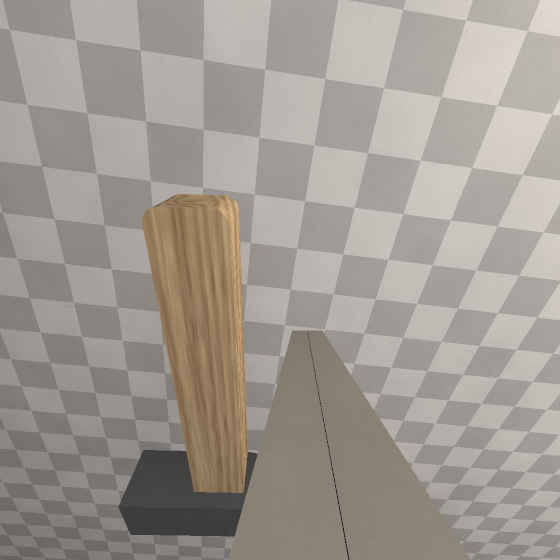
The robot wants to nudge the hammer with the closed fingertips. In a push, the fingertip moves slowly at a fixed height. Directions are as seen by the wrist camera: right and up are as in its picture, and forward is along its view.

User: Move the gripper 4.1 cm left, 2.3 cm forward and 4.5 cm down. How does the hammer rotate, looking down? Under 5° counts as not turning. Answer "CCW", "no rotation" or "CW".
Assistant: CCW

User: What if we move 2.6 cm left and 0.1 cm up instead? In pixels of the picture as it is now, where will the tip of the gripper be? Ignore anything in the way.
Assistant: (243, 337)
